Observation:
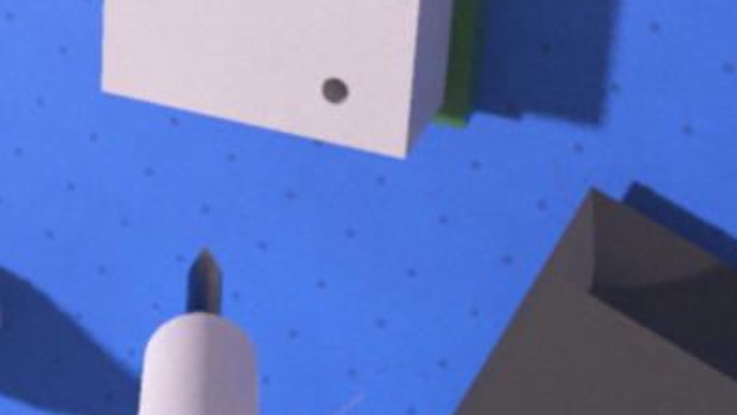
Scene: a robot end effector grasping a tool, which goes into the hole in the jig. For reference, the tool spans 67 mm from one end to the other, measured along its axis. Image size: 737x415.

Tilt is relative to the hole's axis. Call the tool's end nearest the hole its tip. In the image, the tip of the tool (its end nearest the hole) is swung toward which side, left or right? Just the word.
left

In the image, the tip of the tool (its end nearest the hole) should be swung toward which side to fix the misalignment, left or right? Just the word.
right

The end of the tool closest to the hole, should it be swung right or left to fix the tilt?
It should be swung right.

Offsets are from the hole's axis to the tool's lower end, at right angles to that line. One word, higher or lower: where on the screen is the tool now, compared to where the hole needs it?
higher

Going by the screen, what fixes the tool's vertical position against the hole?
Bring it lower

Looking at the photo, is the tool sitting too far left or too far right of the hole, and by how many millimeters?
Too far right, 2.2 mm
